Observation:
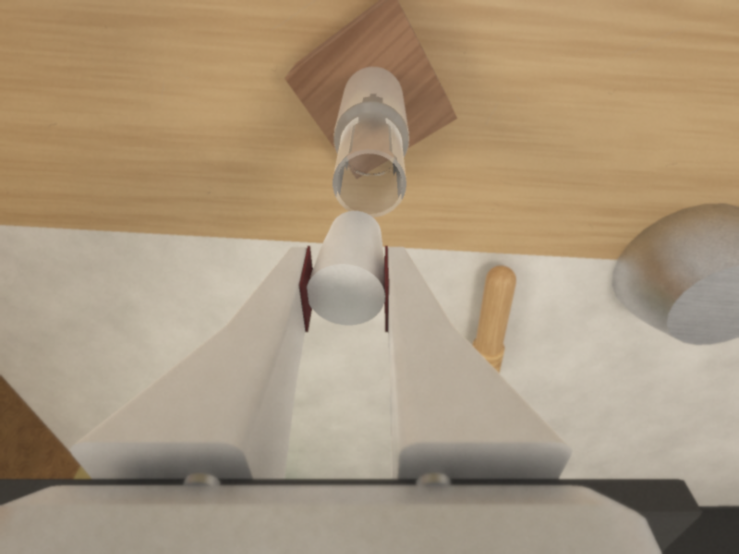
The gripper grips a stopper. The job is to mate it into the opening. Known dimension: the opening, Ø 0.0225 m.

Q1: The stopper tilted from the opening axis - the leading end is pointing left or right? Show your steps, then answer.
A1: Leading end at (355, 233)
30 mm back along its center line: (347, 284)
If it were straight, that would be at (351, 285)
The difference has a component of 3.9 px left
At about 3.31 px/mm, that's 3.9 / 3.31 = 1.2 mm
Its rear end leans asin(1.2 / 30) = 2° that way, so its leading end points right
So: Right

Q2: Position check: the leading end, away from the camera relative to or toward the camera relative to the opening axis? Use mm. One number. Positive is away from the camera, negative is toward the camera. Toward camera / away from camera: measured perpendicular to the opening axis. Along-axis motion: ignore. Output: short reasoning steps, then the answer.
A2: Leading end at (355, 233), opening at (369, 185)
Gap along the axis ≈ 3.8 mm
Pushed straight in, it lands at (356, 227)
Its miss has a component of 43.4 px away from the camera
Scale that way ≈ 2.51 px/mm
Offset = 43.4 / 2.51 = 17.3 mm
So: 17.3
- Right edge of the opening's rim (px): (402, 187)
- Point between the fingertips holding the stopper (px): (348, 268)
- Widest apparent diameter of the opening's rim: 66 px
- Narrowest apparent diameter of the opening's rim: 60 px
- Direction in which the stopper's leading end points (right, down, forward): [0.05, -0.59, 0.80]
